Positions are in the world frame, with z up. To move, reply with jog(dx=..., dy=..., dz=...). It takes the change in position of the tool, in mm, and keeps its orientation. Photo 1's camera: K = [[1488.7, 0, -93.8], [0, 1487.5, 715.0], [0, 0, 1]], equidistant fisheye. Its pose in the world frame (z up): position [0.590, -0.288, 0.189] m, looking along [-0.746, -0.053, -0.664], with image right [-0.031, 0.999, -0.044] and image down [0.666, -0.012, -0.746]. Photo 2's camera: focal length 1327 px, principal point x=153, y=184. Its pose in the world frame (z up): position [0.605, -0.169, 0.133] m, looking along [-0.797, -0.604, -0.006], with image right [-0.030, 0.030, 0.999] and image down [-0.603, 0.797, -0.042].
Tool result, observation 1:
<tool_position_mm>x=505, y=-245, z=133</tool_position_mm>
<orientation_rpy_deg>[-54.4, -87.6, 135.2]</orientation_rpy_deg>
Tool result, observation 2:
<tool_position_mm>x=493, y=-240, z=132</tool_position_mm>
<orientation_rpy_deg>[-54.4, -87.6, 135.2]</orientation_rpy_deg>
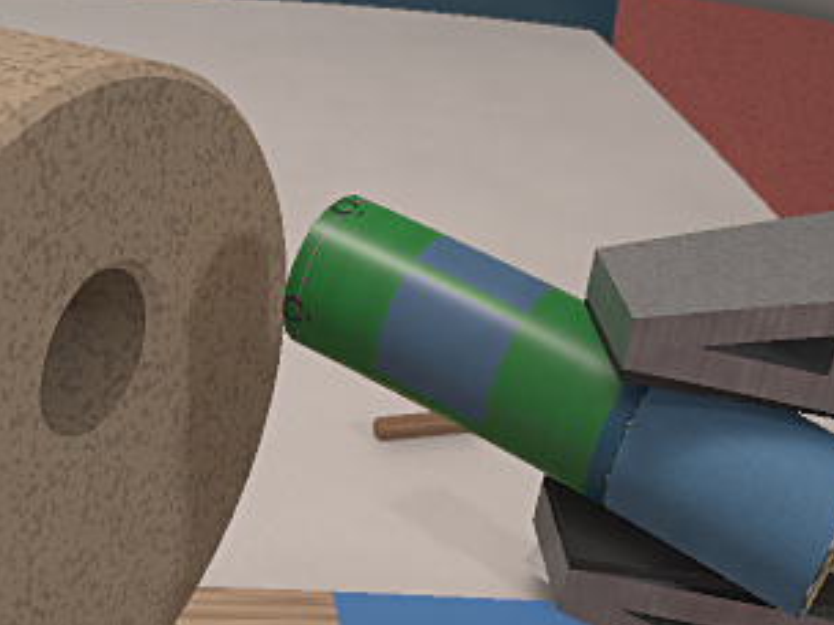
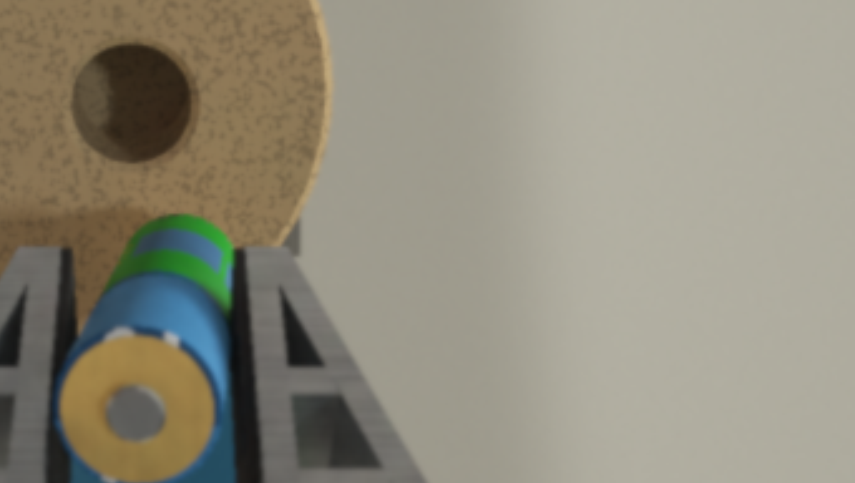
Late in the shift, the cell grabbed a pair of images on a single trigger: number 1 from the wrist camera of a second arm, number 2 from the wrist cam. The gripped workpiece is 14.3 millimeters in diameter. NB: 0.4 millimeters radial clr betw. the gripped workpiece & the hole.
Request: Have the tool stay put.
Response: jog(dx=0, dy=0, dz=0)
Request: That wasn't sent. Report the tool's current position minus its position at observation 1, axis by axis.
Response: x=-12, y=5, z=-1
